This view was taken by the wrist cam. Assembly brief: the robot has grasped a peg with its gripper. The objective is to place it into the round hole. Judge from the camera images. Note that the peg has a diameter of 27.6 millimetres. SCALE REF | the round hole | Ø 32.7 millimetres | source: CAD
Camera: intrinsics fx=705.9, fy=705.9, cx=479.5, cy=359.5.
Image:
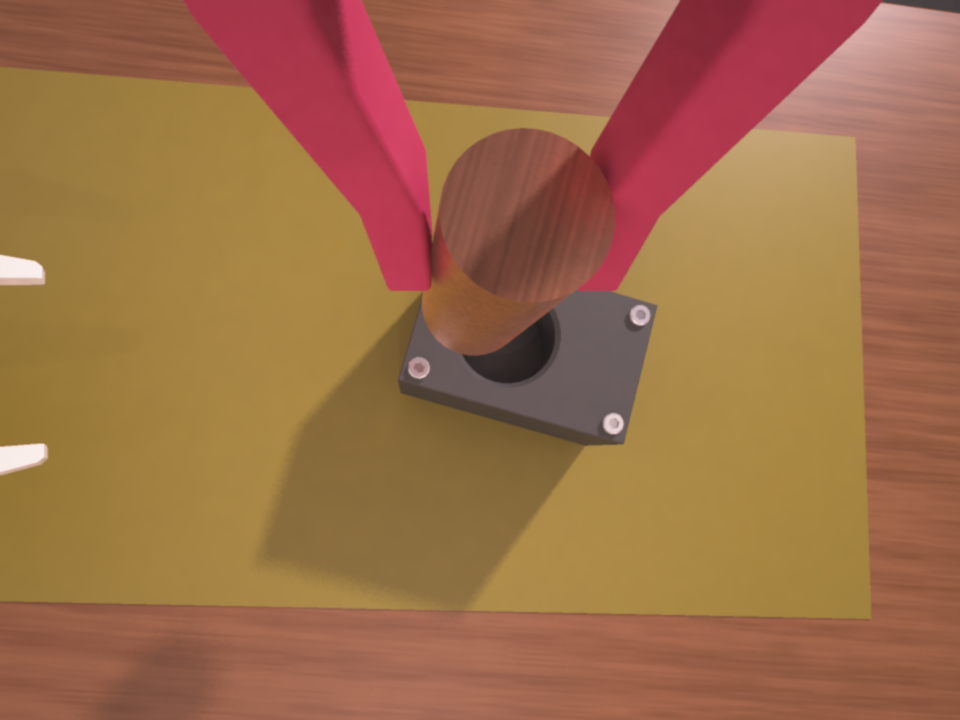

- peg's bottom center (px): (473,304)
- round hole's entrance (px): (507,333)
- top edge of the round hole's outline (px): (507,285)
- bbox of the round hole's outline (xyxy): [458, 285, 555, 382]
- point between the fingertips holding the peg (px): (502,257)
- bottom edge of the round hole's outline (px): (507,382)
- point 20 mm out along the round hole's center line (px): (515,322)

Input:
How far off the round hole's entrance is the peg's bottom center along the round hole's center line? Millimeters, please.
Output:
Unclear when looking along the axis: probably 32 to 57 mm. A side view would help.
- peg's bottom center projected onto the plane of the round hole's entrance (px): (462,331)

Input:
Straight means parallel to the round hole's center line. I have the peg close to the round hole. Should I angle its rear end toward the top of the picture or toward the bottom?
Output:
Top

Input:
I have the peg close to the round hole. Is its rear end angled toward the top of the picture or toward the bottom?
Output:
Bottom

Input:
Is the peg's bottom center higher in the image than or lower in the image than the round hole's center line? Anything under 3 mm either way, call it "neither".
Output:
neither

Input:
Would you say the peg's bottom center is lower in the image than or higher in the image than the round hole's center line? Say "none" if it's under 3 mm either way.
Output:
none

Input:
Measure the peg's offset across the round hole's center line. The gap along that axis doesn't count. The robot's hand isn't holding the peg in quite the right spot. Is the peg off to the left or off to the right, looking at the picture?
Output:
It's off to the left.

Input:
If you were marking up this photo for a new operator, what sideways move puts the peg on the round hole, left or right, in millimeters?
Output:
Right, 15 mm

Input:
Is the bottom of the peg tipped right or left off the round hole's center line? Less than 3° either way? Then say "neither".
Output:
neither
